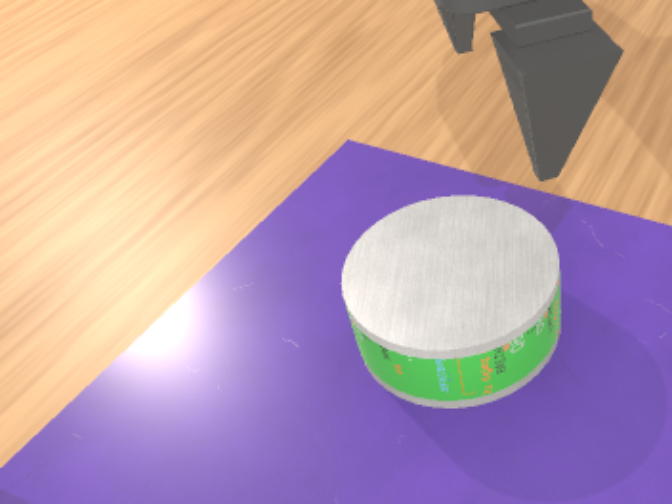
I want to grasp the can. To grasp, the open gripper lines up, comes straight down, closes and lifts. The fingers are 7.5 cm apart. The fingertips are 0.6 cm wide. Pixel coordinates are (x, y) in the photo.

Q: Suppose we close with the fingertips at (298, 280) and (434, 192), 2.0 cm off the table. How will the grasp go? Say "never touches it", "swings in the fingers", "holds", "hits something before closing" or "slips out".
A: never touches it
